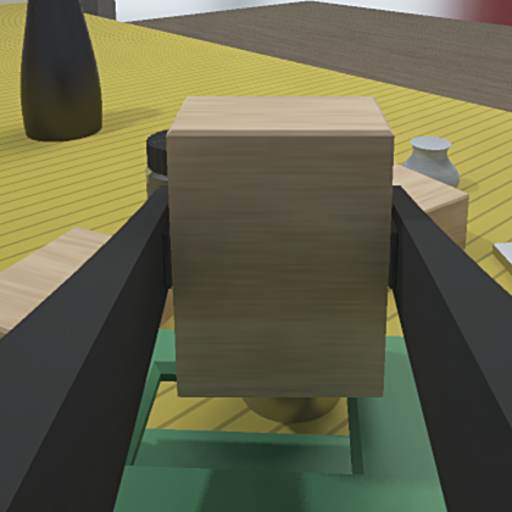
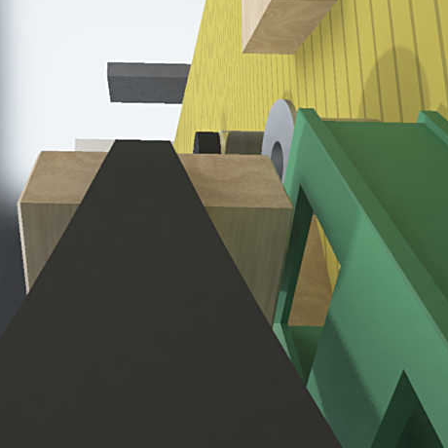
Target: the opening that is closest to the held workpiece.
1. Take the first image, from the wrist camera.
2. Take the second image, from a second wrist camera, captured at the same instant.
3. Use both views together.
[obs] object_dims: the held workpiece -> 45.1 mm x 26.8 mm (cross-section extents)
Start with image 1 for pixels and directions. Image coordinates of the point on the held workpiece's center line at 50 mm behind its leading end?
(280, 163)
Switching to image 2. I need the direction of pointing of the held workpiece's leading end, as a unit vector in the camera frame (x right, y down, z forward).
[1.00, 0.02, 0.01]
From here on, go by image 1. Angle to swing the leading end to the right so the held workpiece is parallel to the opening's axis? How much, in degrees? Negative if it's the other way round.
0
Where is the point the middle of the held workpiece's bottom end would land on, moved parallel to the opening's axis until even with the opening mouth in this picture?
(280, 383)
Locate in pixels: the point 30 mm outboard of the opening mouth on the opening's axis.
(245, 293)
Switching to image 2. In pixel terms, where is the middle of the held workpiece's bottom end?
(270, 254)
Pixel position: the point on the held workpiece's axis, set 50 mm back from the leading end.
(80, 250)
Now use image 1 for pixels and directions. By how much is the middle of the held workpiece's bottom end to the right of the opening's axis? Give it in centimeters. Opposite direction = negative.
0.78
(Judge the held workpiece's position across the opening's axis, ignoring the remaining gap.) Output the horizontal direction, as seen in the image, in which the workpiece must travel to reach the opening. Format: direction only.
left
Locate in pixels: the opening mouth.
(247, 411)
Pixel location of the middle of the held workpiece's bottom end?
(280, 359)
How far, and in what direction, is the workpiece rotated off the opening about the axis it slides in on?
3 degrees counterclockwise
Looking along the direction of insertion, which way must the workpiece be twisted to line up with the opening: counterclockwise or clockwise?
clockwise
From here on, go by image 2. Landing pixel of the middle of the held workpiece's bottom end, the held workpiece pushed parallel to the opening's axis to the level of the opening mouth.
(294, 254)
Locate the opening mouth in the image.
(298, 300)
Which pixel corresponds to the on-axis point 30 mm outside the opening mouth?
(181, 298)
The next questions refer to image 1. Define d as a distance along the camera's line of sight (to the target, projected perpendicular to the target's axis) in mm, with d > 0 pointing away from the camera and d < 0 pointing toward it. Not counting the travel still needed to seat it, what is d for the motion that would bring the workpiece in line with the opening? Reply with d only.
-9.0
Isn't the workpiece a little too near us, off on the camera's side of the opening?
No
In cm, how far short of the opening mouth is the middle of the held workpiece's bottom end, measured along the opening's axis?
0.65 cm
